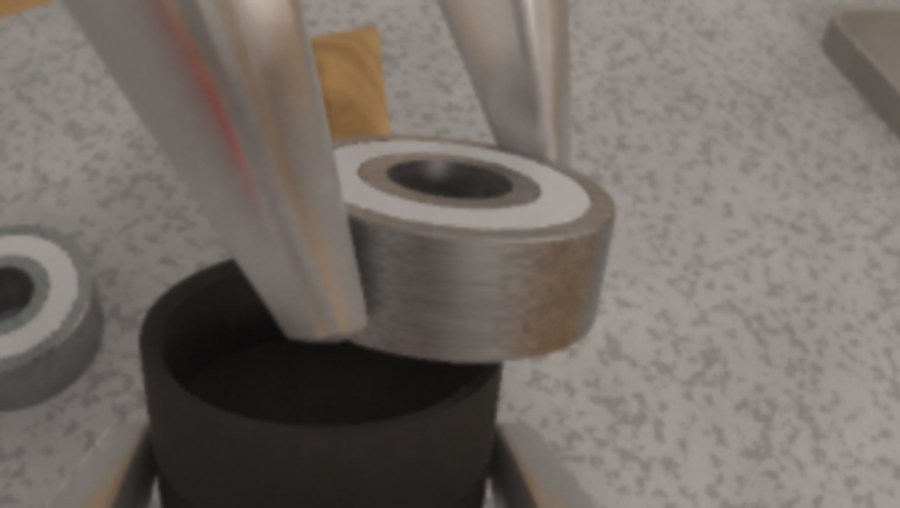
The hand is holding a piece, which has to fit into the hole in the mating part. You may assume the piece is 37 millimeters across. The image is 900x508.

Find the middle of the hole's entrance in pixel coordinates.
[322, 324]
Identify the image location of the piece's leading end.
[437, 285]
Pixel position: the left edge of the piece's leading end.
[277, 272]
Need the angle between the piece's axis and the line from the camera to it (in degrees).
67°
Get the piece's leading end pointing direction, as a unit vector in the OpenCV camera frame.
[-0.05, 0.85, 0.53]
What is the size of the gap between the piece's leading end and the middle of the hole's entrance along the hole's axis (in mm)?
4 mm
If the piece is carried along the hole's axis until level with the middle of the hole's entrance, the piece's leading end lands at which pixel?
[435, 315]
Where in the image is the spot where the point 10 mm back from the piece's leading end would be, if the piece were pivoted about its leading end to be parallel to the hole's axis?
[442, 205]
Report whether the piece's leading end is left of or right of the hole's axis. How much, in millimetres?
Right, 13 mm
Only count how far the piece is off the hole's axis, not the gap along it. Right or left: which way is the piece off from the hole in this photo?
It's off to the right.
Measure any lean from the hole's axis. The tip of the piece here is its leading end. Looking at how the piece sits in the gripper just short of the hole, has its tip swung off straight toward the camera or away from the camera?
Its tip has swung 4° toward the camera.
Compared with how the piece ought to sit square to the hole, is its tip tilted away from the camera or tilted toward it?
Toward it
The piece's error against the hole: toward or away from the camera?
Away
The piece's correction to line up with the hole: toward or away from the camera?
Toward
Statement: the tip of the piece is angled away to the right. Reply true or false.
false
